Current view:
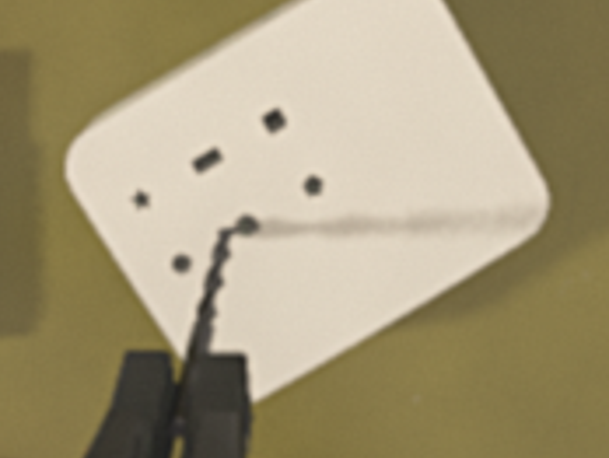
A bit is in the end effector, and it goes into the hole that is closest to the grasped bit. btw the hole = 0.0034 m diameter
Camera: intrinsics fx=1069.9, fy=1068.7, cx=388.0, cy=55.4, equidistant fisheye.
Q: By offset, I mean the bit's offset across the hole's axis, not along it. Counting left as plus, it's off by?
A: 3.0 mm
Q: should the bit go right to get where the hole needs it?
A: yes
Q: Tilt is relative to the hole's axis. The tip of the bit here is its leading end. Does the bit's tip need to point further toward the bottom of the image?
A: Yes
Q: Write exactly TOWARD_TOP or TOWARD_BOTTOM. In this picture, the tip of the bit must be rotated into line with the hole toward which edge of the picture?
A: TOWARD_BOTTOM
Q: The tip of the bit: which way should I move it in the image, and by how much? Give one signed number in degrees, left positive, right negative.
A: 8°
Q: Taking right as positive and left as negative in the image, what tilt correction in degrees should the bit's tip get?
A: -8°
